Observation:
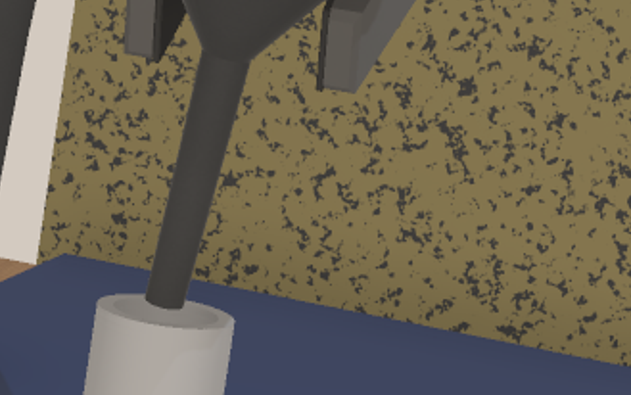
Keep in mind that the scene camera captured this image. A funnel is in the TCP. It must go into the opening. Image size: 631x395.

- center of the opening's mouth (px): [166, 311]
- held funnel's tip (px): [164, 301]
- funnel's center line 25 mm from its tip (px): [199, 162]
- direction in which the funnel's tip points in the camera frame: [-0.25, 0.95, 0.18]
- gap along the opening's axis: 2.6 mm
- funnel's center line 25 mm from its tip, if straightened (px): [186, 155]
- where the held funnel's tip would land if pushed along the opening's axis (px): [161, 317]
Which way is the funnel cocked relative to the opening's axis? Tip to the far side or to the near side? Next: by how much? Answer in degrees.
far side, 7°
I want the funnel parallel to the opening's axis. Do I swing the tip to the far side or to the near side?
near side
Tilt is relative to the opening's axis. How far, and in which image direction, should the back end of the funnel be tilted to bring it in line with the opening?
5° to the left
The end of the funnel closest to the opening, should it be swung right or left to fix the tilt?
It should be swung right.
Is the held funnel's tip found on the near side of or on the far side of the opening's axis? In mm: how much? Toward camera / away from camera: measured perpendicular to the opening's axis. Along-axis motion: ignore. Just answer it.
near side, 4.9 mm
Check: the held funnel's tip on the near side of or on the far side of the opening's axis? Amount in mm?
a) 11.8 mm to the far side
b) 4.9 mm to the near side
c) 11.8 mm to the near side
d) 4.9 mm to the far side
b
